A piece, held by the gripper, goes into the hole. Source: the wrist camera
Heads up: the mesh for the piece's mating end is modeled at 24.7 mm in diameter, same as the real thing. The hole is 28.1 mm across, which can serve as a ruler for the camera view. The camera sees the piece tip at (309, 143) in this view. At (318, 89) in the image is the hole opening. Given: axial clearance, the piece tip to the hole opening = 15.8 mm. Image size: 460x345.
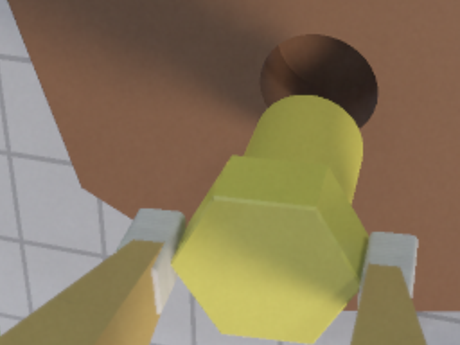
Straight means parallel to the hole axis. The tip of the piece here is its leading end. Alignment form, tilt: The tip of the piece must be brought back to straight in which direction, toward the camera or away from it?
The tip must be brought back 6.8° toward the camera.
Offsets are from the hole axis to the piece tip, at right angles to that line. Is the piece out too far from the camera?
Yes
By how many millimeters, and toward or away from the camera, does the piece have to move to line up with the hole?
4.0 mm toward the camera.
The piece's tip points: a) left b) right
b
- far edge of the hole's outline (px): (306, 136)
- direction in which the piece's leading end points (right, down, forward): [0.11, -0.63, 0.77]
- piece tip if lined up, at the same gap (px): (308, 127)
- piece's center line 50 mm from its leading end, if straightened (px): (268, 296)
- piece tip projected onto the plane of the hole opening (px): (320, 105)
